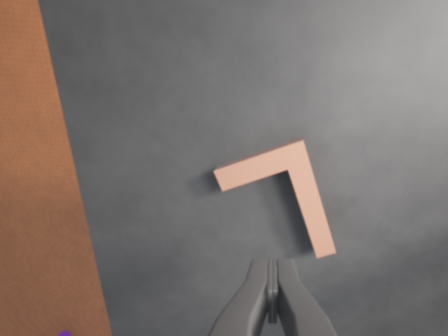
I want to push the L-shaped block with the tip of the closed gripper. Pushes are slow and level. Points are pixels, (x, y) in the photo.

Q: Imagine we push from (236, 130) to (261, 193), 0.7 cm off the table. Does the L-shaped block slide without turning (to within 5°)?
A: No.
